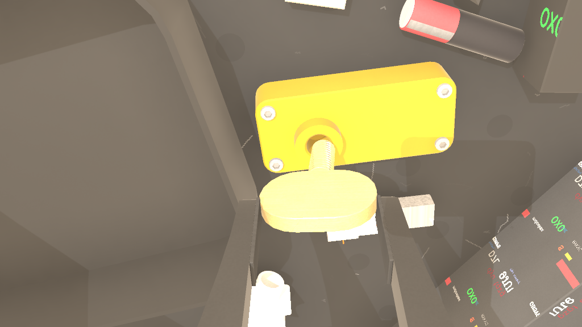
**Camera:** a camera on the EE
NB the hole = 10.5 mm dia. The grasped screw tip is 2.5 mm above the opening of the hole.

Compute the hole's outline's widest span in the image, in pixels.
25 px
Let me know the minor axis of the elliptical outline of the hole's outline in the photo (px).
21 px
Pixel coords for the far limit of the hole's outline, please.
(321, 156)
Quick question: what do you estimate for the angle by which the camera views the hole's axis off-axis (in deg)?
31°
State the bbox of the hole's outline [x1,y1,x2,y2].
[306, 135, 331, 157]
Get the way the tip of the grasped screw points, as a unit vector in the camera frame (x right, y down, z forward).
[0.10, -0.54, 0.84]
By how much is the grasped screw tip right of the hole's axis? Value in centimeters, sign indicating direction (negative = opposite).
+0.16
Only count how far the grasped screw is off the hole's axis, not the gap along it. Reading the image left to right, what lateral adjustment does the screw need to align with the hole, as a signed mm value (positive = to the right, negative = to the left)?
-1.6 mm
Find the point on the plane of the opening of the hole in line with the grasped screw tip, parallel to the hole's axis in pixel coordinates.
(322, 146)
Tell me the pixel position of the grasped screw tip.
(323, 149)
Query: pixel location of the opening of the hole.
(319, 146)
